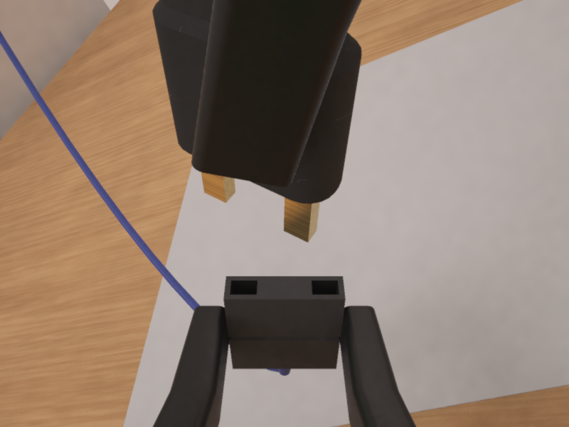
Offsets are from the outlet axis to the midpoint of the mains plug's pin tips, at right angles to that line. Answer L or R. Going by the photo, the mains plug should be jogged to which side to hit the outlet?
R

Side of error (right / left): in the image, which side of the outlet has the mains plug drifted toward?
Left

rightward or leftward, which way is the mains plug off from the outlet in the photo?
leftward

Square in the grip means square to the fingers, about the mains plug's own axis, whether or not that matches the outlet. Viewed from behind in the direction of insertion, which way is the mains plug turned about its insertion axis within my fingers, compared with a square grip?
Clockwise

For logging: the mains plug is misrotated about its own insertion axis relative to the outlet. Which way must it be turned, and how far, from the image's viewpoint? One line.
counterclockwise 30 degrees

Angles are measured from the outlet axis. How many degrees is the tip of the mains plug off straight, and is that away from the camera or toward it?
8°, away from the camera

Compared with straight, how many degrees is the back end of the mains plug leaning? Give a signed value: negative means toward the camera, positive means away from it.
-8°
